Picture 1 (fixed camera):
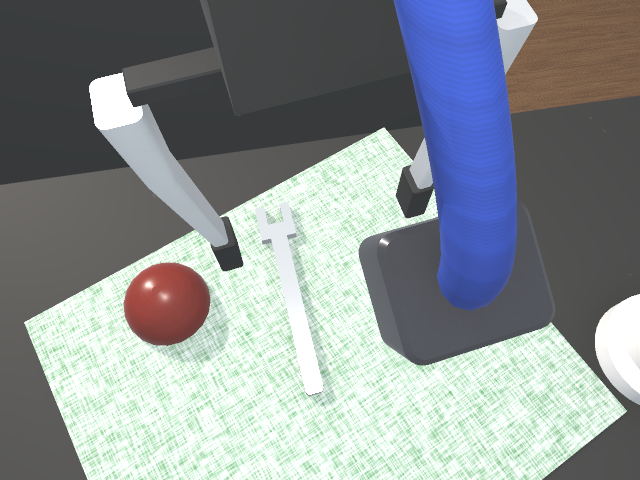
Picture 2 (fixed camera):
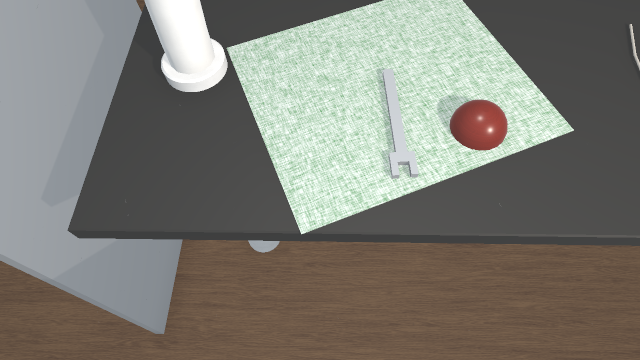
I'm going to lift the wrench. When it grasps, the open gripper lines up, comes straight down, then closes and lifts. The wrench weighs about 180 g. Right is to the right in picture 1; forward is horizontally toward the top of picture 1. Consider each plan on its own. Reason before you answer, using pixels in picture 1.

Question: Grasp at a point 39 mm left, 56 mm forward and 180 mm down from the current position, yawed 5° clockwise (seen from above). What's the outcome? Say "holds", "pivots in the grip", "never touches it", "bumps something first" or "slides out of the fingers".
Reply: Open fingertips: [228, 274] and [320, 255]
Their height above the table: 19 mm
Way in: clear.
Between the pads: nothing. They close 10 mm short of it.
Answer: never touches it

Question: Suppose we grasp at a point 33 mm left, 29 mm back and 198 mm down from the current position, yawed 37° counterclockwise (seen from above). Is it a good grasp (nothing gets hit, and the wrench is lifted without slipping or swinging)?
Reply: Open fingertips: [249, 414] and [309, 332]
Their height above the table: 1 mm
Way in: a finger hits the wrench at [303, 325].
Answer: No.

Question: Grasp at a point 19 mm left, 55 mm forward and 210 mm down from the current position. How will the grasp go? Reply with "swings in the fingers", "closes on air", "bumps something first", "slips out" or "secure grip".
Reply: Open fingertips: [257, 291] and [342, 266]
Their height above the table: -11 mm
Way in: a finger hits the table at [257, 293].
Answer: bumps something first
